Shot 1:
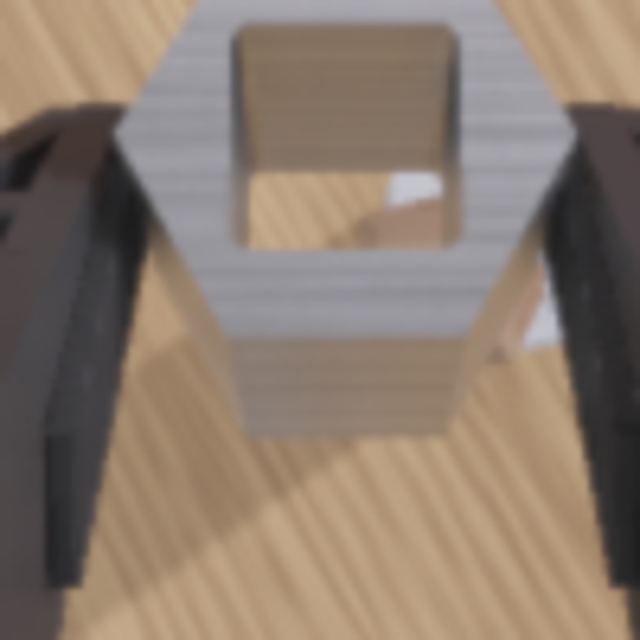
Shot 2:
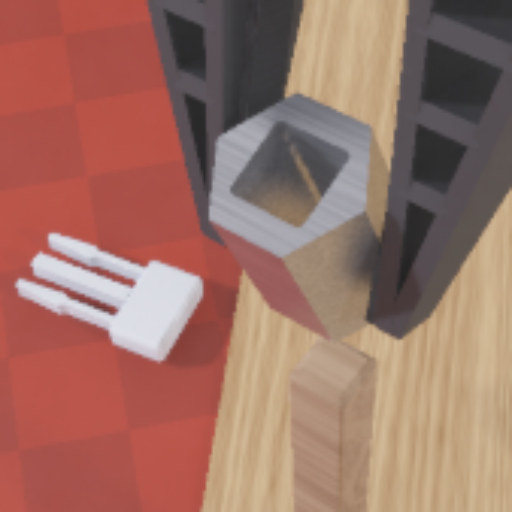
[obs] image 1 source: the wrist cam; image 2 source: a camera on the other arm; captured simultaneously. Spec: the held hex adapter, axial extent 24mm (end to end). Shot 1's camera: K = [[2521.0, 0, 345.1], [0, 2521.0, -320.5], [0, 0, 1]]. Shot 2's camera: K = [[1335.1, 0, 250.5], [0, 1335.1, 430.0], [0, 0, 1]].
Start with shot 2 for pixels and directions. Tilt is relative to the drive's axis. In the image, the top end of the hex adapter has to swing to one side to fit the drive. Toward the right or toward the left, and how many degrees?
Toward the right, 14°
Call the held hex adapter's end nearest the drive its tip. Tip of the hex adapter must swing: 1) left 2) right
1
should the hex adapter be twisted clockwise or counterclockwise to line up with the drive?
counterclockwise
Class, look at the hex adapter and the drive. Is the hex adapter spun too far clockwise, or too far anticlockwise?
clockwise
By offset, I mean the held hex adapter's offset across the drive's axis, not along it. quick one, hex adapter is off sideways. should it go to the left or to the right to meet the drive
to the left
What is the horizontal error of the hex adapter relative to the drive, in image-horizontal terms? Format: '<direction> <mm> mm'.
right 1 mm
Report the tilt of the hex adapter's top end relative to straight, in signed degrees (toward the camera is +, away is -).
+10°
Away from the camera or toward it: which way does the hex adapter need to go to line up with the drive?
away
